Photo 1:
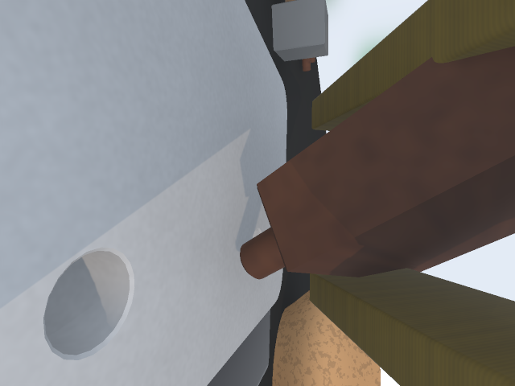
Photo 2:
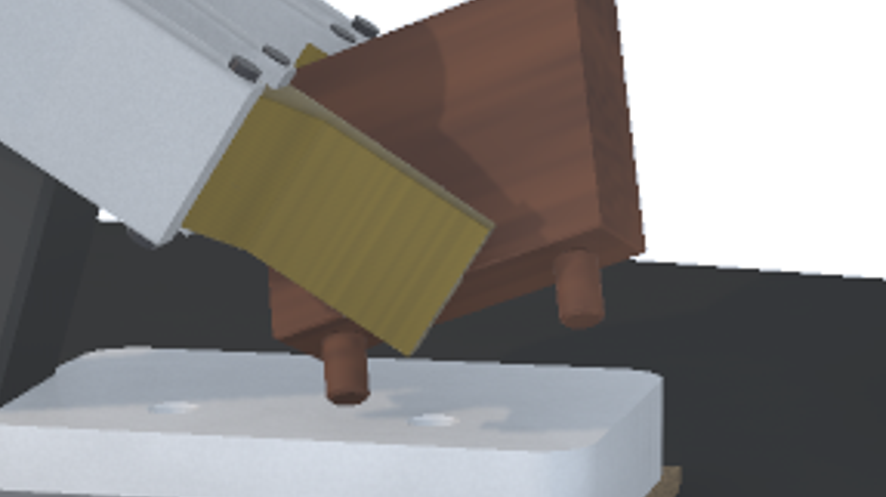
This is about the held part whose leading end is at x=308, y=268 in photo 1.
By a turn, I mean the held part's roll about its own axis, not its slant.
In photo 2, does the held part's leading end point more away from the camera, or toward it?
Toward

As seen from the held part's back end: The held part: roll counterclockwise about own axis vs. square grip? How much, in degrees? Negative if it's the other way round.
-15
